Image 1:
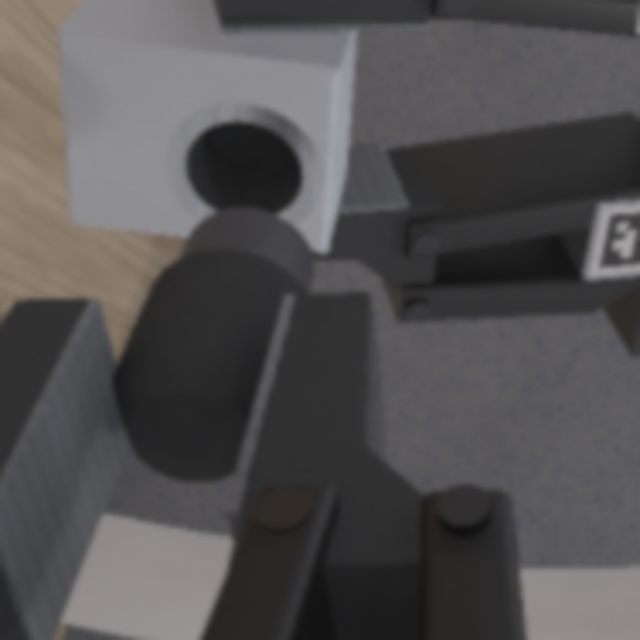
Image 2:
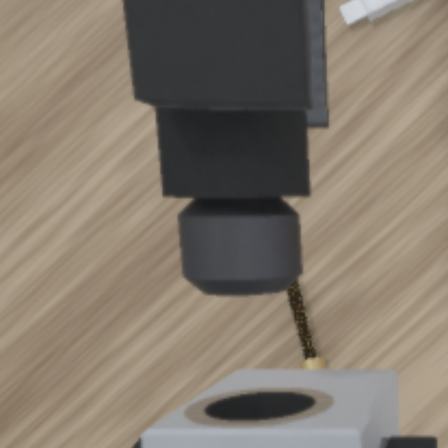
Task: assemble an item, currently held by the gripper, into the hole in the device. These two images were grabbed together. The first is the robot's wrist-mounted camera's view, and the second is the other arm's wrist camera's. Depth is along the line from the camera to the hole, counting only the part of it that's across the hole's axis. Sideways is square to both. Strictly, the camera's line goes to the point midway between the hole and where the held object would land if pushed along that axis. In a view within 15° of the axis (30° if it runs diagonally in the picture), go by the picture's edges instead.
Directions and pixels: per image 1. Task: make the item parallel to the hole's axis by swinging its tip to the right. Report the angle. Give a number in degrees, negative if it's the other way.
0
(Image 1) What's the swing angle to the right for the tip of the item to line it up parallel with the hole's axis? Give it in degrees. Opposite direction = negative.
0
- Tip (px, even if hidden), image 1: x=253, y=250
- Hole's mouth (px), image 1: x=244, y=171
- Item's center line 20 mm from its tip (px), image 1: x=221, y=348
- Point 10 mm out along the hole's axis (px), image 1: x=230, y=209
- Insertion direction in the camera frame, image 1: [-0.01, -0.51, 0.86]
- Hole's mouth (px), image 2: x=261, y=405
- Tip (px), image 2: x=245, y=290
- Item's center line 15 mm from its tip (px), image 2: x=238, y=190
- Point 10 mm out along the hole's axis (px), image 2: x=257, y=345
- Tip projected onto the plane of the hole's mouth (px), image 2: x=253, y=414
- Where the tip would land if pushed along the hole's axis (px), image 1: x=279, y=173
